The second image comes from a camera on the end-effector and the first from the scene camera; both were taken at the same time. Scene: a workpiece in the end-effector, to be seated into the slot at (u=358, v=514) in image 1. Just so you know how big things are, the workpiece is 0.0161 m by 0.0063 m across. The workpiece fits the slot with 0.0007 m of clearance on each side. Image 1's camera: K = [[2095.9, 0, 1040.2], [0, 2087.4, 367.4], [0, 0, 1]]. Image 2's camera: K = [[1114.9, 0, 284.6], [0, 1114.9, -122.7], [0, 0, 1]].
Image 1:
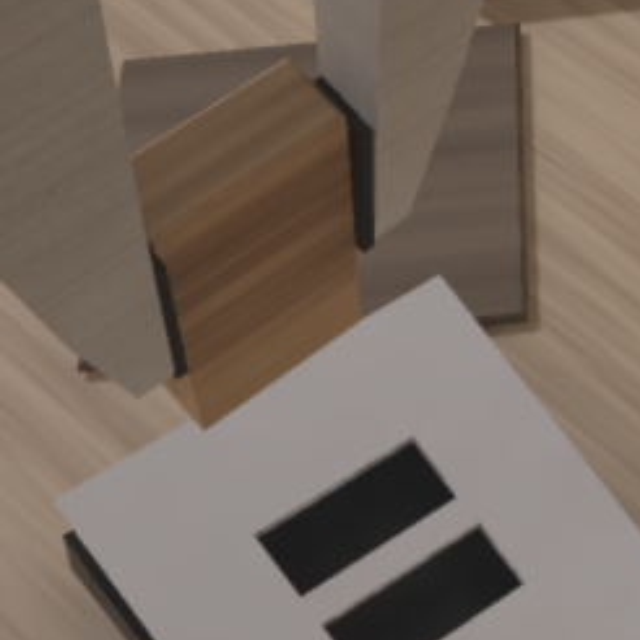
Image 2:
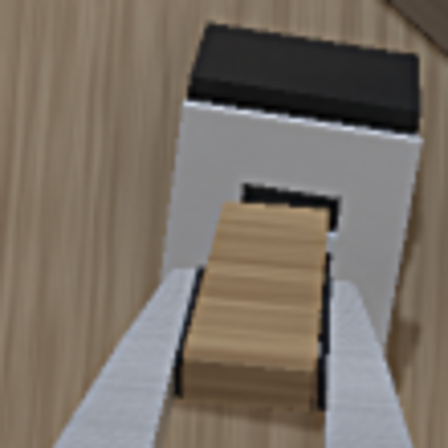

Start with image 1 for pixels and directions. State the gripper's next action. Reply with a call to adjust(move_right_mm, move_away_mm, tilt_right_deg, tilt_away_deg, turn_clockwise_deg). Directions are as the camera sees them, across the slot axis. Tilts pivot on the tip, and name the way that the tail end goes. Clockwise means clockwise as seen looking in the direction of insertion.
adjust(7.0, -8.2, 1, 0, 5)
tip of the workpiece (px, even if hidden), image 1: [260, 350]
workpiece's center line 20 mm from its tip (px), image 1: [242, 253]
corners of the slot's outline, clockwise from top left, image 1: [253, 534], [413, 435], [459, 495], [300, 597]
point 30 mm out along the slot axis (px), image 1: [353, 402]
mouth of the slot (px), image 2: [289, 210]
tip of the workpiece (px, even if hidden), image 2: [275, 222]
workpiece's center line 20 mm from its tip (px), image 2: [262, 298]
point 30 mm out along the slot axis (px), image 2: [276, 312]
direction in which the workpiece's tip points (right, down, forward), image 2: [0.08, -0.21, 0.97]
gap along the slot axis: 23.1 mm
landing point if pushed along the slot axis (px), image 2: [285, 153]
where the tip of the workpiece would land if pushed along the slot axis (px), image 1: [273, 442]
